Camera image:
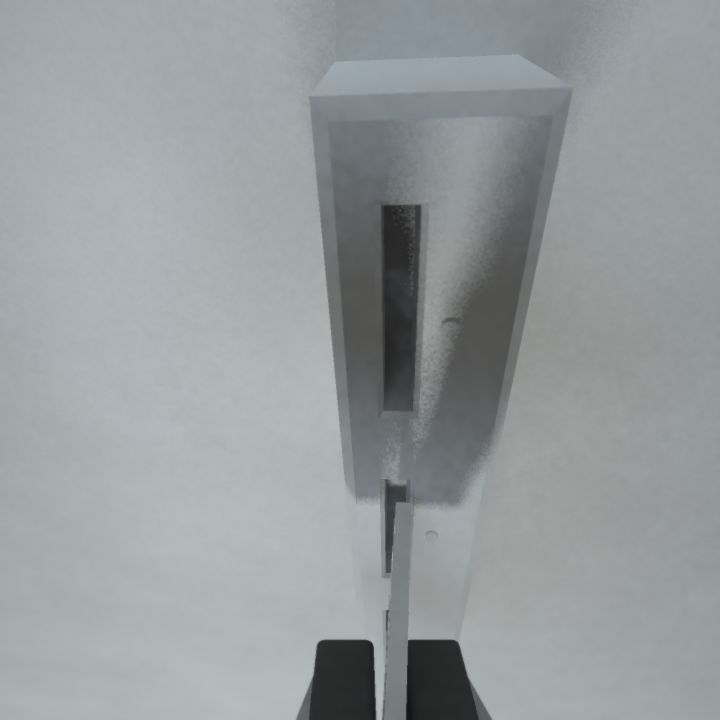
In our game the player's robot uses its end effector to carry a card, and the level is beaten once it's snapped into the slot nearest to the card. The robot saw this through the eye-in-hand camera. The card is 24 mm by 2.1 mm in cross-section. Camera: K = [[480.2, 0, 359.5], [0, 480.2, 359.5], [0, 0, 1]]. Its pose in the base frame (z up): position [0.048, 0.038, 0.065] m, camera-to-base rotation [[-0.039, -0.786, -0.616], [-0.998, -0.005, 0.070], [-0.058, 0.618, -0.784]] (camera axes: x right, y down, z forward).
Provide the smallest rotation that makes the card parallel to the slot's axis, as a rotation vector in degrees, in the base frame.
[3, 1, 0]
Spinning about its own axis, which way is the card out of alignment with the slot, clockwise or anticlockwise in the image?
It's out clockwise.
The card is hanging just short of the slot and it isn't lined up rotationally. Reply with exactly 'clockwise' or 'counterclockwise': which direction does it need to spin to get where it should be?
counterclockwise
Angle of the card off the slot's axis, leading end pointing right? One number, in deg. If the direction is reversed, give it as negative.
3
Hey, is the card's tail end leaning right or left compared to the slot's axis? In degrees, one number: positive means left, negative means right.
3
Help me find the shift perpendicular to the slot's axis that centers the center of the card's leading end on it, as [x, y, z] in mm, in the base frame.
[0.8, 0.4, 0.0]
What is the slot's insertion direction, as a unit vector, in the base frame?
[0.00, 0.00, -1.00]
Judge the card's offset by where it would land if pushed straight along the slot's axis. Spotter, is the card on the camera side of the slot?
No
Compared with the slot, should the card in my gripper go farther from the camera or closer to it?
It should go closer to the camera.
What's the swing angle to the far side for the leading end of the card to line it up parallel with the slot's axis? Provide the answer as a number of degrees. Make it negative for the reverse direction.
1
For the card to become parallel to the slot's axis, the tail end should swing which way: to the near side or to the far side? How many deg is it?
near side, 1 degree
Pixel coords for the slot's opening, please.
[396, 534]
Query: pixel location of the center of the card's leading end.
[399, 547]
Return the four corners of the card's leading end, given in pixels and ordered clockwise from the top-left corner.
[396, 500], [411, 502], [402, 585], [389, 584]
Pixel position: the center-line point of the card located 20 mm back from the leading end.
[392, 702]
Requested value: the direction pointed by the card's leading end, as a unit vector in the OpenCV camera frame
[0.10, -0.64, 0.77]
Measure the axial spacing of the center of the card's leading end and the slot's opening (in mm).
2 mm
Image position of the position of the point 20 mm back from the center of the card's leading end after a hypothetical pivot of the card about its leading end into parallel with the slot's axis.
[400, 702]
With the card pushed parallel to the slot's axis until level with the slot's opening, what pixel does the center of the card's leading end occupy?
[399, 537]
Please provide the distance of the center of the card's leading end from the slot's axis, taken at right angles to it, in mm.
1 mm
